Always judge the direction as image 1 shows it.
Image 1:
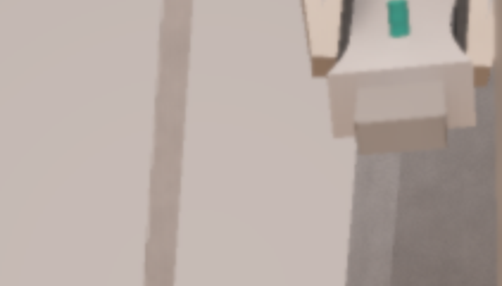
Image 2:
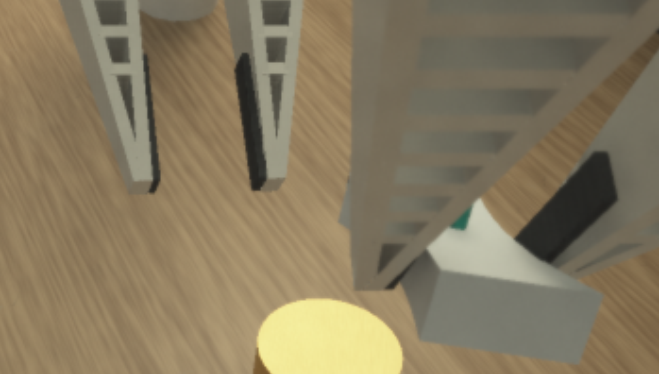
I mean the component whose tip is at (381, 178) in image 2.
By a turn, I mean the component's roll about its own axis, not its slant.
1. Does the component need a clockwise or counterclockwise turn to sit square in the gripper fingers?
clockwise
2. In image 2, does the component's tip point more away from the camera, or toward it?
away
